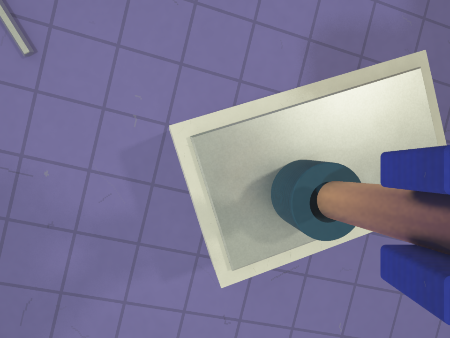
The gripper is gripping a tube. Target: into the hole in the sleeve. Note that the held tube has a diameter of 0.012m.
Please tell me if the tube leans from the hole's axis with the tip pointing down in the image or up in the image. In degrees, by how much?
4° down
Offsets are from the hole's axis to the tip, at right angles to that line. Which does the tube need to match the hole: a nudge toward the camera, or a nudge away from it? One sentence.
It needs a nudge away from the camera.
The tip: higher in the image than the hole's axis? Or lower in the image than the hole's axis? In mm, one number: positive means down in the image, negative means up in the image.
-1.3
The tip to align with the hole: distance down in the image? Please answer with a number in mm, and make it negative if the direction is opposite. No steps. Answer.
1.3
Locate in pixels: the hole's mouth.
(329, 202)
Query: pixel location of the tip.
(334, 200)
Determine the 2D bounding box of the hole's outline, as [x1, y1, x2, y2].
[309, 181, 348, 222]
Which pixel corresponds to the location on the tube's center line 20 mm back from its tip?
(373, 207)
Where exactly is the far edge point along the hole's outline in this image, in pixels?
(347, 208)
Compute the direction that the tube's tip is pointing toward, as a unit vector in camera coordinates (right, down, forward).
[-0.17, 0.00, 0.99]
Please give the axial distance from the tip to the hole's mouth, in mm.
10.1
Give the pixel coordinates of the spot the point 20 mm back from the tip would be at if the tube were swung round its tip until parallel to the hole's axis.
(373, 212)
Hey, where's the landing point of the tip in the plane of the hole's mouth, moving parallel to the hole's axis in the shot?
(320, 195)
